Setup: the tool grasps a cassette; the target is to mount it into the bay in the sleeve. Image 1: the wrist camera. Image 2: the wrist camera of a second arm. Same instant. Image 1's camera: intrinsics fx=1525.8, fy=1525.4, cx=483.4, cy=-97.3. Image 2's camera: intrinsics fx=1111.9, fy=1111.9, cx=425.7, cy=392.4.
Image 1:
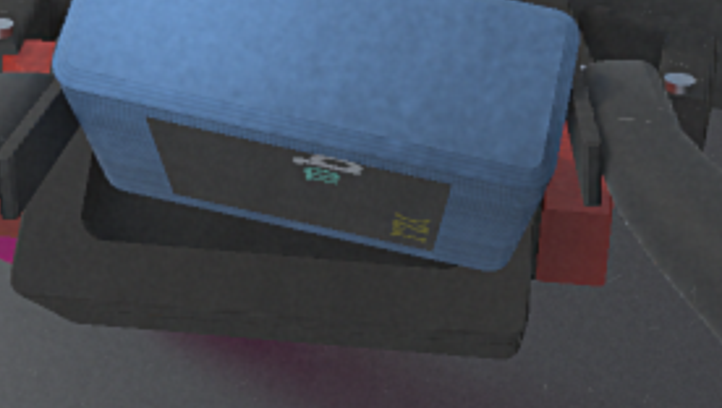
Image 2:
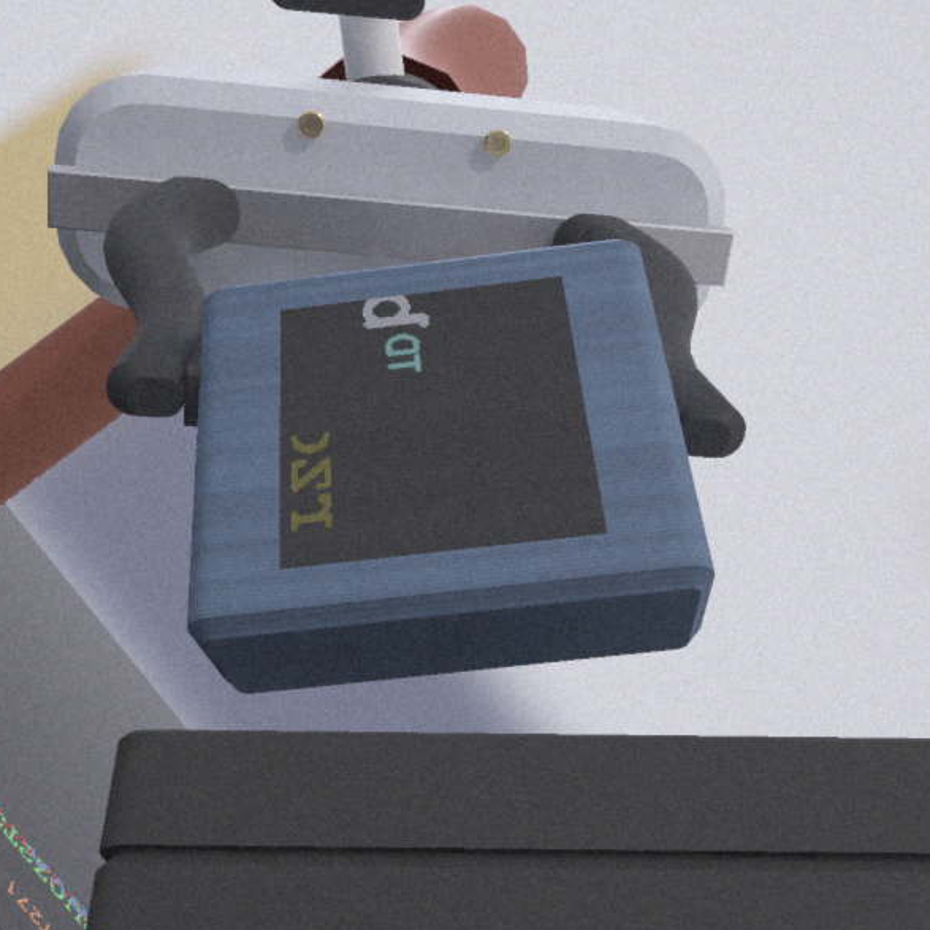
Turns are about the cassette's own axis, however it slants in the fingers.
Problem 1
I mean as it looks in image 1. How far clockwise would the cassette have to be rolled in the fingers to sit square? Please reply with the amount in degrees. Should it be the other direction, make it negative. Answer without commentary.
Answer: -13
